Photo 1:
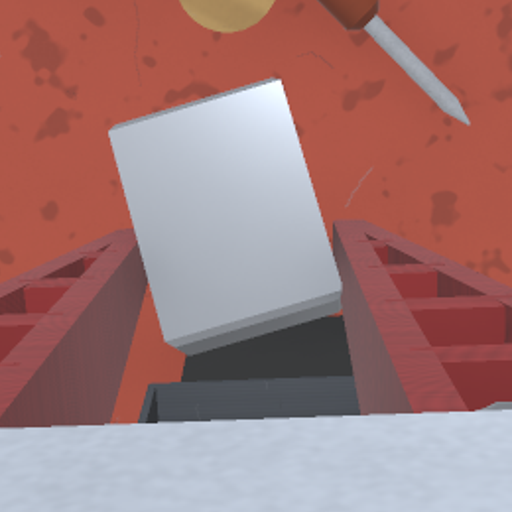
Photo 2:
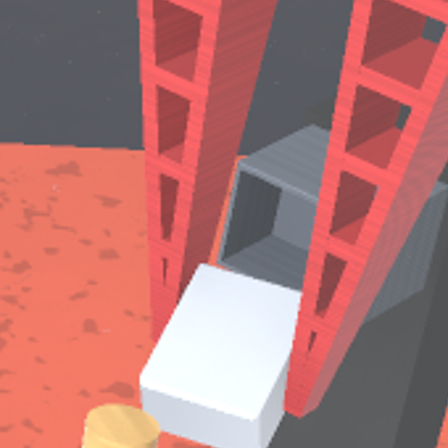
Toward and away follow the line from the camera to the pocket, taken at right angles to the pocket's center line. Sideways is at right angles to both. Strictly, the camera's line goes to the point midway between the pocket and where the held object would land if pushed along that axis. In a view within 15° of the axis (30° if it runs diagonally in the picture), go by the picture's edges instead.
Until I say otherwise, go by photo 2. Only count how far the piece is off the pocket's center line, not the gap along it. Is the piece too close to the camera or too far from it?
Too far
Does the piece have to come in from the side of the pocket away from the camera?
Yes
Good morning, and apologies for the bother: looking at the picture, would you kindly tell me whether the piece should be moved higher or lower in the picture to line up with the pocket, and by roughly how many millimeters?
Higher, by 6.4 mm
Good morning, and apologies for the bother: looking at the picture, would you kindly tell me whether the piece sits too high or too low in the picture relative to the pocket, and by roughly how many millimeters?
Too low, by 6.4 mm
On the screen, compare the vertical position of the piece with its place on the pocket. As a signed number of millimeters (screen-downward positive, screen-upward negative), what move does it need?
-6.4 mm
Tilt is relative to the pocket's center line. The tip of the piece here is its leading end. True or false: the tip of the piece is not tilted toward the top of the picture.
False
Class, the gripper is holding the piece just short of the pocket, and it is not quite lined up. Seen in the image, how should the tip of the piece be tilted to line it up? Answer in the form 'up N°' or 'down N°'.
down 28°
